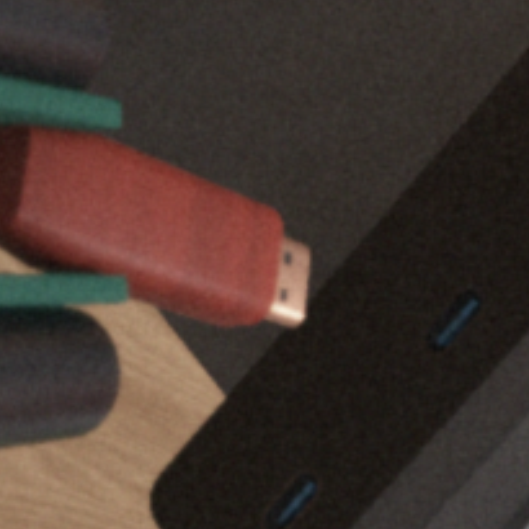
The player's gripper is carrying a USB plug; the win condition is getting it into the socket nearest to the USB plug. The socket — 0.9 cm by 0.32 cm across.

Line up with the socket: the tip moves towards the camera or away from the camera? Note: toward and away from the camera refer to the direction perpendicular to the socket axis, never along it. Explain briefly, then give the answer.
Tip at (298, 286), socket at (453, 321)
Gap along the axis ≈ 28.7 mm
Pushed straight in, it lands at (447, 314)
Its miss has a component of 6.7 px away from the camera
Scale that way ≈ 7.55 px/mm
Offset = 6.7 / 7.55 = 0.9 mm
So: towards

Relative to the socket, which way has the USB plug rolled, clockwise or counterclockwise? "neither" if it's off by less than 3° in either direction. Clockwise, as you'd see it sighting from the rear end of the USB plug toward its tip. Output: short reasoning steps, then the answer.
Across its tip, its midline runs from (293, 327) to (302, 245)
Matched to the socket, that would run from (271, 316) to (325, 255)
So it's rolled about 46° counterclockwise
So: counterclockwise

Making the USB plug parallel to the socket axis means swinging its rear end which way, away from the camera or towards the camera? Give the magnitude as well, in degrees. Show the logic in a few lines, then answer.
If it were straight, the USB plug would be seen about 36° from end-on
It's seen about 43° from end-on
Its rear end leans 43 - 36 = 7° away from the camera, so its tip points towards the camera
So: 7° towards

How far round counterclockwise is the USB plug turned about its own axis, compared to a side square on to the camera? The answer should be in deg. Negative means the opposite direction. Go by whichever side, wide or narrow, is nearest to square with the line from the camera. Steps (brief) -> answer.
Across its tip, its midline runs from (293, 327) to (302, 245)
Square to the camera, that would run from (282, 325) to (313, 246)
So it's rolled about 19° counterclockwise
So: 19

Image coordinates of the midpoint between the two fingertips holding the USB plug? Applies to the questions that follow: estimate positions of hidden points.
(70, 205)

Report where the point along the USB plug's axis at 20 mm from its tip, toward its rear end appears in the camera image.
(143, 229)
